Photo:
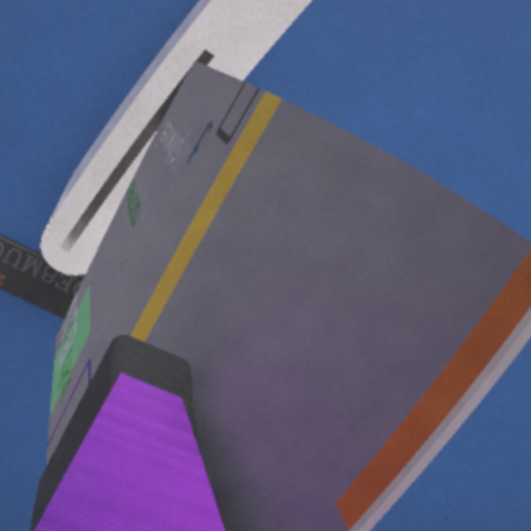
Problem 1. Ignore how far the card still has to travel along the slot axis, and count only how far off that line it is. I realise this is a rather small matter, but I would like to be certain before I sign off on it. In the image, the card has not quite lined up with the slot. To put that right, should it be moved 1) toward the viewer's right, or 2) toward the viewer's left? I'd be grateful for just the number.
2
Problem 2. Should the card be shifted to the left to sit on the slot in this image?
Yes
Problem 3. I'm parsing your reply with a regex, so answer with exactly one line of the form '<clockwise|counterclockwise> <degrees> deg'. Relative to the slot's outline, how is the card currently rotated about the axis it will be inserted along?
counterclockwise 8 deg
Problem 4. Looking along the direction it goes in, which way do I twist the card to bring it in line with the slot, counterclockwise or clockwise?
Twist it 8° clockwise.
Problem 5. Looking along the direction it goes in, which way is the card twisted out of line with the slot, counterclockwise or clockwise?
It's twisted 8° counterclockwise out of line.
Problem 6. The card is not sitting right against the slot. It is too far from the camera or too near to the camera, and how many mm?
Too near to the camera, by 1.3 mm.
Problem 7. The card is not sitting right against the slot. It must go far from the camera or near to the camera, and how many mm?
Far from the camera, by 1.3 mm.
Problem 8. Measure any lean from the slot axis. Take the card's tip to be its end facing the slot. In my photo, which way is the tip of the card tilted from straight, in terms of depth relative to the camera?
Away from the camera
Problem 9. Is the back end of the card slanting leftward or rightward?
It slants rightward.
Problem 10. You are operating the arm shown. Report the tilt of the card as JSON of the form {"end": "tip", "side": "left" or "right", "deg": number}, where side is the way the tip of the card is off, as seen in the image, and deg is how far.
{"end": "tip", "side": "left", "deg": 6}
